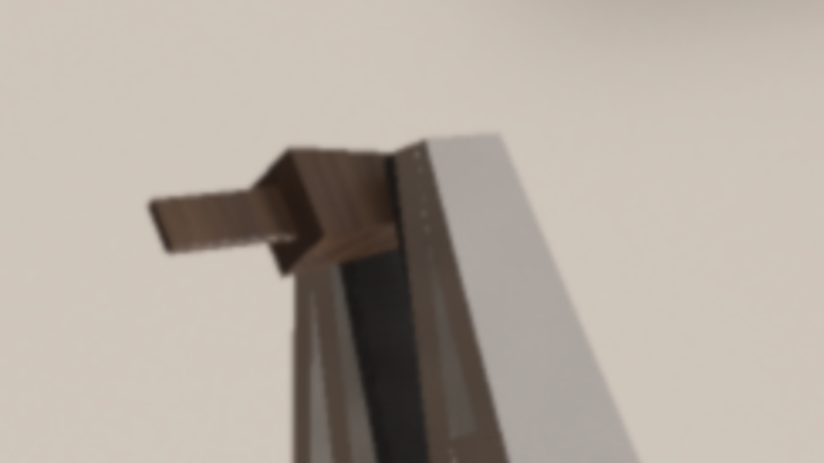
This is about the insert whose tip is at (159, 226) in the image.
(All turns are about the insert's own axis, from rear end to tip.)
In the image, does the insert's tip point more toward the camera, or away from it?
Toward

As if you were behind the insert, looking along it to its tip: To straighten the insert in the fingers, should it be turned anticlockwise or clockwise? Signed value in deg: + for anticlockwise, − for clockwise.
16.6
